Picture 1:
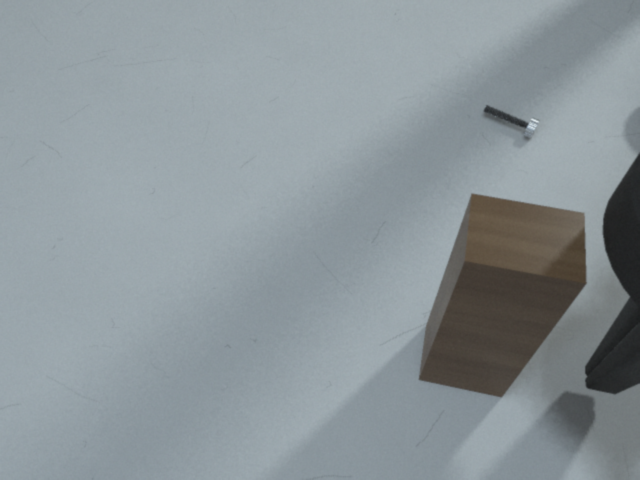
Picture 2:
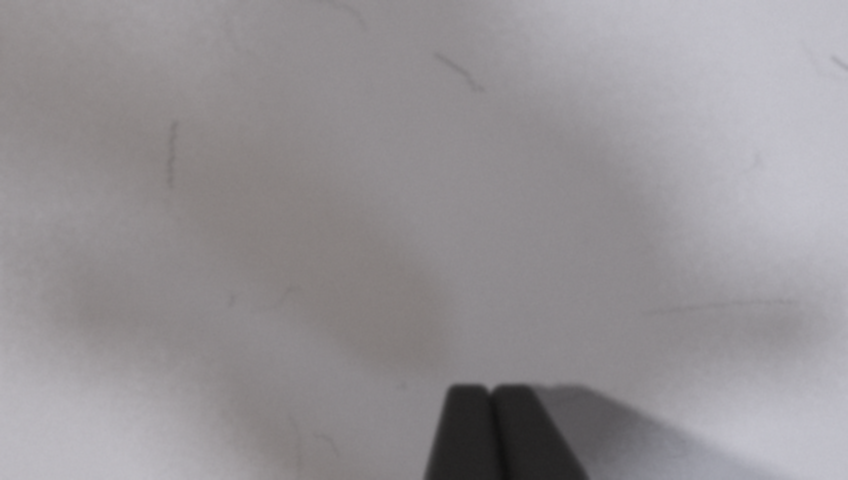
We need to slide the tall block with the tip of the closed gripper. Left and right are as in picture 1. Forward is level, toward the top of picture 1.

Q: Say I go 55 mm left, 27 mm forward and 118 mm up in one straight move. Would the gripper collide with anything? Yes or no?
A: Yes
